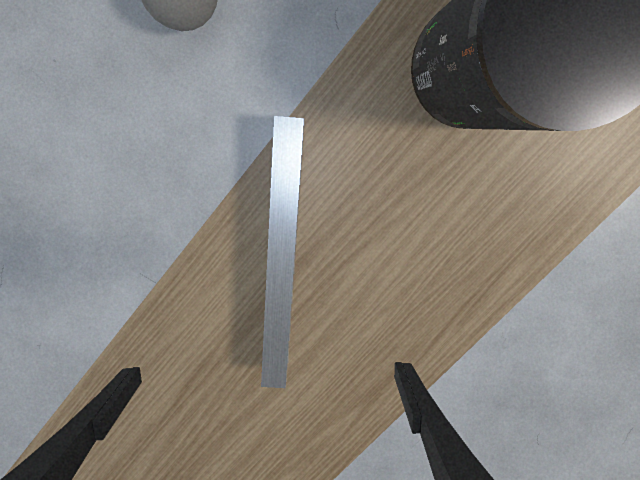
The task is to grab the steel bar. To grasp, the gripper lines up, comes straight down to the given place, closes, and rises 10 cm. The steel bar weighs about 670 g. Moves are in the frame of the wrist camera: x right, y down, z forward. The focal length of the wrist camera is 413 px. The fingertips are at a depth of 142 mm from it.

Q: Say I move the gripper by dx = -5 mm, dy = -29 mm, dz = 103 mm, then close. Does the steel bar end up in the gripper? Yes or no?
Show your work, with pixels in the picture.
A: Open fingertips: [207, 269] and [354, 266]
Their height above the table: 37 mm
Way in: clear.
Between the pads: nothing. They close 6 mm short of it.
Answer: No
